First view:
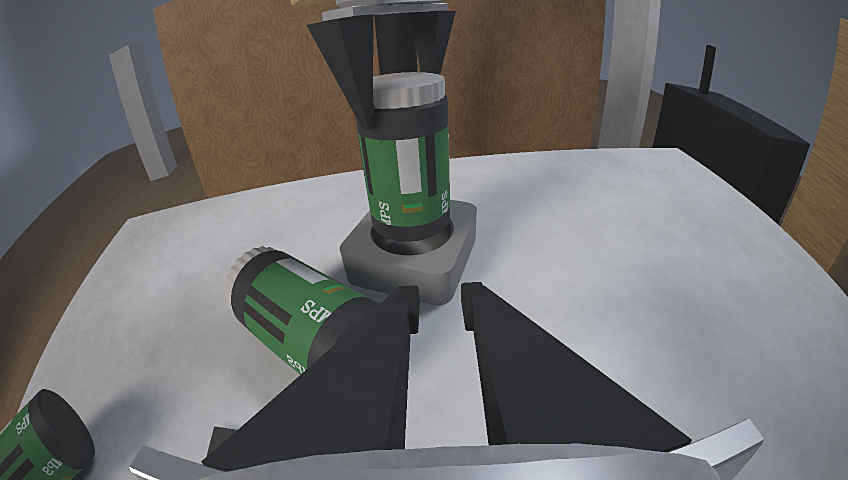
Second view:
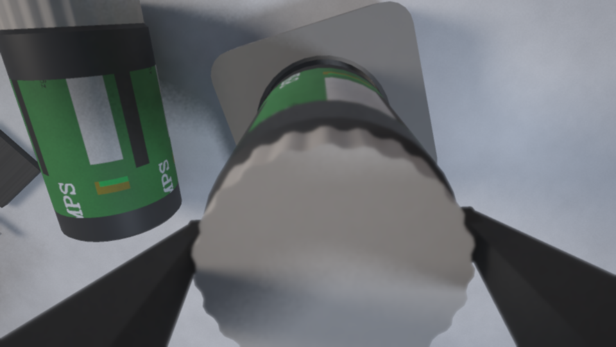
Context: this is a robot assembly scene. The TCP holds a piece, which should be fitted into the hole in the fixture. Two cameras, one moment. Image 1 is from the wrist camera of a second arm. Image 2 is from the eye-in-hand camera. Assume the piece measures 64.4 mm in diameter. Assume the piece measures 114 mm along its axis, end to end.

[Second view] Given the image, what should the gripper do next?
It's lined up and straight, so slide it straight in.
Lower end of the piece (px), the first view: (411, 219)
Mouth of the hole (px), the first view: (412, 228)
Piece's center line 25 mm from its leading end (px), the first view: (408, 192)
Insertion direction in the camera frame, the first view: [0.05, 0.78, 0.63]
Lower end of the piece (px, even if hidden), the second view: (323, 130)
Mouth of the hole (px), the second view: (323, 125)
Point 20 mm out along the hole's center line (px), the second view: (324, 137)
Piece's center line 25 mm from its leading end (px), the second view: (324, 146)
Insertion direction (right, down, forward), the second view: [0.02, -0.39, 0.92]
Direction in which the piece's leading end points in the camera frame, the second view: [0.02, -0.38, 0.92]
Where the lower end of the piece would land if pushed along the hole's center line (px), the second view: (323, 125)
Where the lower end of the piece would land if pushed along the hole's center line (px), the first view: (411, 228)
